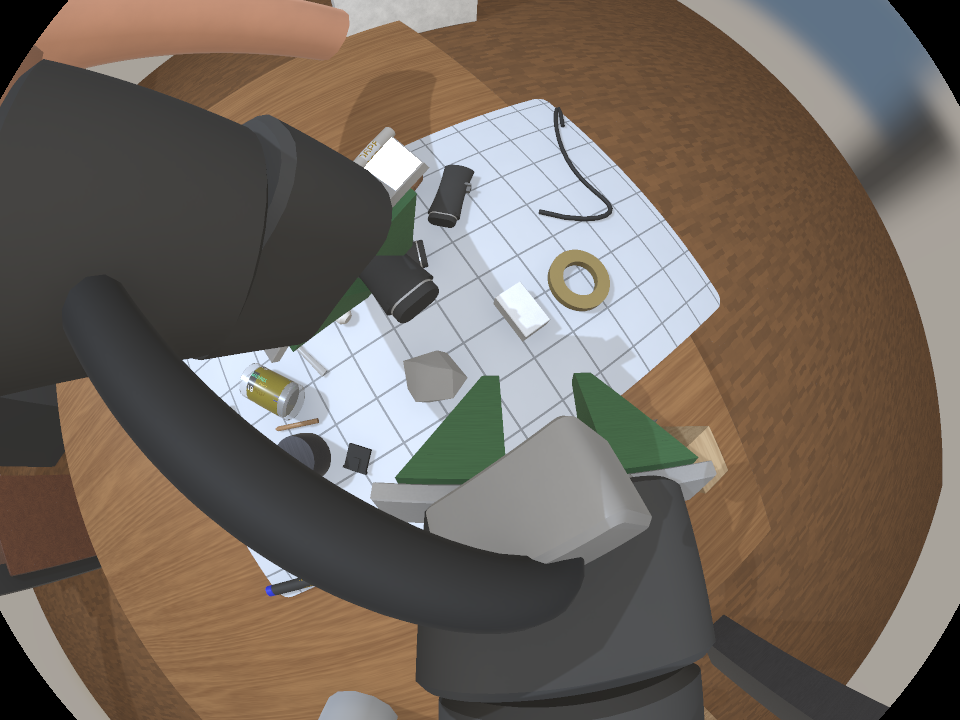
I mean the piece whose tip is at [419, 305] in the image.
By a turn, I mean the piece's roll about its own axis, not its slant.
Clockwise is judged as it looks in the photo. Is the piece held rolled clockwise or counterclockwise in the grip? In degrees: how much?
25 degrees clockwise
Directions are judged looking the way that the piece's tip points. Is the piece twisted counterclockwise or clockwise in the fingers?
counterclockwise
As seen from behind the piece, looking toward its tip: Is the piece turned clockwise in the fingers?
no
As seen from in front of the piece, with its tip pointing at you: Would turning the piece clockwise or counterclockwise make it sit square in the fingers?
counterclockwise
